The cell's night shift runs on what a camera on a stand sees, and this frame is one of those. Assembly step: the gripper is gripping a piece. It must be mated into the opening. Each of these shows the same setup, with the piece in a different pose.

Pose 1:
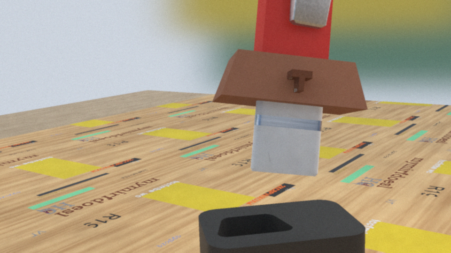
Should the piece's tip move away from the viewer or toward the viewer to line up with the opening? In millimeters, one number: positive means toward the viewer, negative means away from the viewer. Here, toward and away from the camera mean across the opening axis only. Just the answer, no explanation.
2.8
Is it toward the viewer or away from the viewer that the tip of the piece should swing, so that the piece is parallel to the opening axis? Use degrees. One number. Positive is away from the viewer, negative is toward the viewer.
15
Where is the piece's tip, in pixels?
(280, 173)
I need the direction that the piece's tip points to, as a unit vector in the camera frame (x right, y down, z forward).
[-0.09, 0.99, -0.06]

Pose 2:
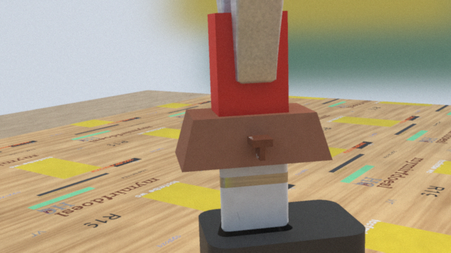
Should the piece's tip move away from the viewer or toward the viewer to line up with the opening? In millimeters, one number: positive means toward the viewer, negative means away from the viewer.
0.0
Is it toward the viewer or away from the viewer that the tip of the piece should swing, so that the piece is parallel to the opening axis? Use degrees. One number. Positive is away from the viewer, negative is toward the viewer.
0
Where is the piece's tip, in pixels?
(251, 221)
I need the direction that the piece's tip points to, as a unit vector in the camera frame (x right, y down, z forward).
[0.03, 0.98, 0.19]

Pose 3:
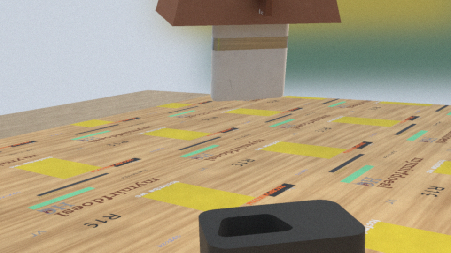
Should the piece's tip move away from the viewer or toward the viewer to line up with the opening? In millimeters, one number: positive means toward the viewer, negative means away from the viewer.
-12.7
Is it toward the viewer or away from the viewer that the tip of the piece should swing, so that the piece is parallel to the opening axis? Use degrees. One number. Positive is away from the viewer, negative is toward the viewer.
-10
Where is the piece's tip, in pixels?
(241, 92)
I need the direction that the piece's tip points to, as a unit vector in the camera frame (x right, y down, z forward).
[-0.03, 0.93, 0.36]

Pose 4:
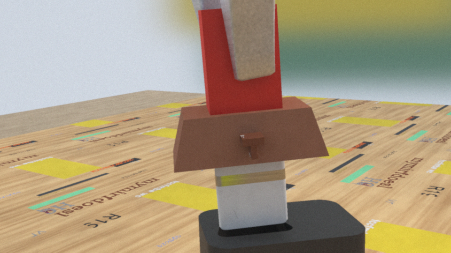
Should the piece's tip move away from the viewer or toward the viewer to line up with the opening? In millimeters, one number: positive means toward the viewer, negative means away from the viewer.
-2.2
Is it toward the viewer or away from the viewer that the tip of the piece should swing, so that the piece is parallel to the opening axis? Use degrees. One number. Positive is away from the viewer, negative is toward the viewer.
-2
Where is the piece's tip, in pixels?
(251, 218)
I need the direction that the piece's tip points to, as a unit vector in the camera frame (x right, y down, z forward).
[0.08, 0.97, 0.22]

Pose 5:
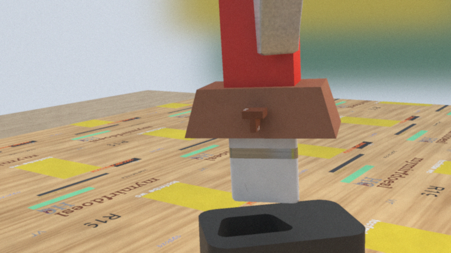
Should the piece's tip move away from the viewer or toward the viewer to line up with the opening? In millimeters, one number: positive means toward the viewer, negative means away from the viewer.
2.1
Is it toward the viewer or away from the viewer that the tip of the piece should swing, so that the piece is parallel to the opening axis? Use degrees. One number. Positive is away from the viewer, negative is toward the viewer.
0
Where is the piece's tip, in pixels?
(268, 195)
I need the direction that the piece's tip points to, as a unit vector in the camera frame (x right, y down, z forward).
[0.06, 0.98, 0.20]

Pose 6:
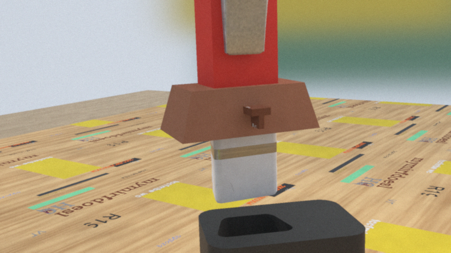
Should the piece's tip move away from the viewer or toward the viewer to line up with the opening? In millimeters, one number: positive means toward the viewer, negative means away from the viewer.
5.8
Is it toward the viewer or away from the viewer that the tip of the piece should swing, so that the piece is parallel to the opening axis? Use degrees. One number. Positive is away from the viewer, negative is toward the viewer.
0
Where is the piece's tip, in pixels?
(240, 193)
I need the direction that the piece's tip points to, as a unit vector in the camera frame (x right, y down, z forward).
[0.03, 0.98, 0.19]

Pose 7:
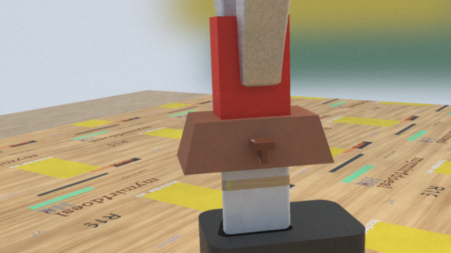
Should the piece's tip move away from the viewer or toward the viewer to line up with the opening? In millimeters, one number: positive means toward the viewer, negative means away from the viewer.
0.1
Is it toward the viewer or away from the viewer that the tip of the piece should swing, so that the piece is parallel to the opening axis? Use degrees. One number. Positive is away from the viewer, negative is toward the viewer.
0
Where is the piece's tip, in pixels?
(253, 223)
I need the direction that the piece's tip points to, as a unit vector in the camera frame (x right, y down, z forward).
[0.03, 0.98, 0.19]

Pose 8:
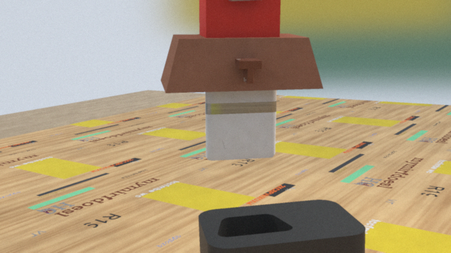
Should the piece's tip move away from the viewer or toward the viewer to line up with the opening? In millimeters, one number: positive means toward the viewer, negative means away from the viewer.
-1.4
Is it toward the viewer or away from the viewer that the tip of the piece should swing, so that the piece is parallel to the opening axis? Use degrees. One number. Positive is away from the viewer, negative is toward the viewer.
-2
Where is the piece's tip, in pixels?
(237, 153)
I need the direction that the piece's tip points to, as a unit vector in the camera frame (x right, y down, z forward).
[0.00, 0.97, 0.23]
